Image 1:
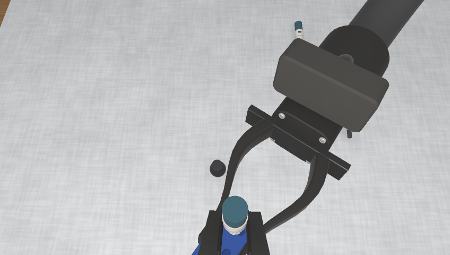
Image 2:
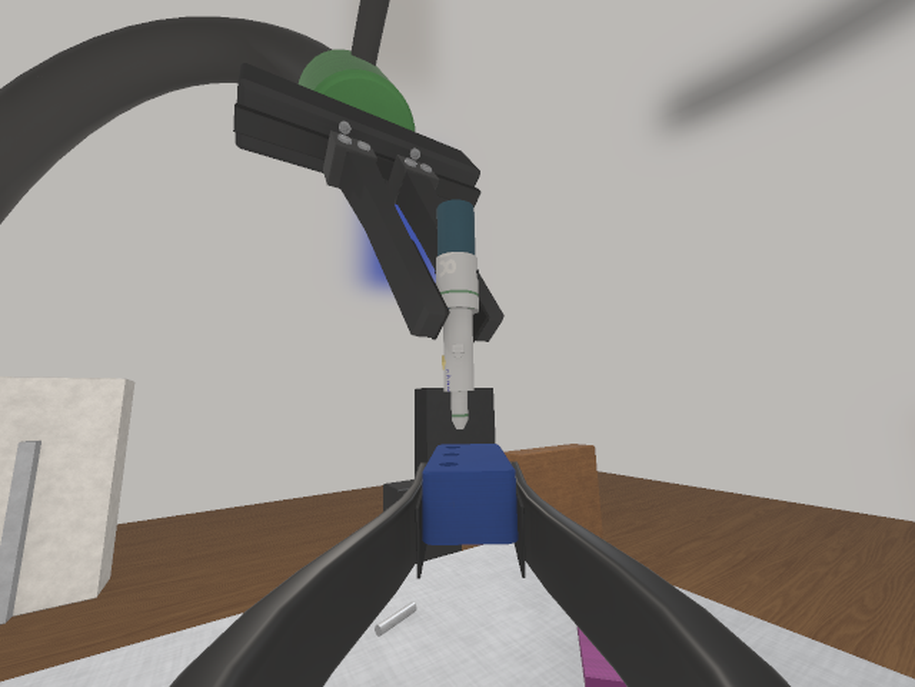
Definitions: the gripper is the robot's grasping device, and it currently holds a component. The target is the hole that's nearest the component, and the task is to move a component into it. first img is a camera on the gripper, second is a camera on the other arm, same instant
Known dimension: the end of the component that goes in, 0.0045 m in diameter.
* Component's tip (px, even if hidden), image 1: (234, 229)
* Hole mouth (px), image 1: (240, 231)
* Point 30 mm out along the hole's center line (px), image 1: (241, 224)
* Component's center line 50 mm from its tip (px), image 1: (234, 214)
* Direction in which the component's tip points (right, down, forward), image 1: [0.01, 0.44, 0.90]
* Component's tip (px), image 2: (460, 428)
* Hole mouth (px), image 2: (448, 464)
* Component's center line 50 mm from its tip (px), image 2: (456, 252)
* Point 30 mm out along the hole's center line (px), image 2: (446, 350)
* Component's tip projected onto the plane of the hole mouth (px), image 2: (460, 462)
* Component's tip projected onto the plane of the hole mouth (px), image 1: (234, 231)
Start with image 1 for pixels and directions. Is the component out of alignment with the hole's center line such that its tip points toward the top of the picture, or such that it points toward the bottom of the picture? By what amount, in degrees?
0°
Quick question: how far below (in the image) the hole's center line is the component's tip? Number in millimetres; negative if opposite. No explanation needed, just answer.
0.0
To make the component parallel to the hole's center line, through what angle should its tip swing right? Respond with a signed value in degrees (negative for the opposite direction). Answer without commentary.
0
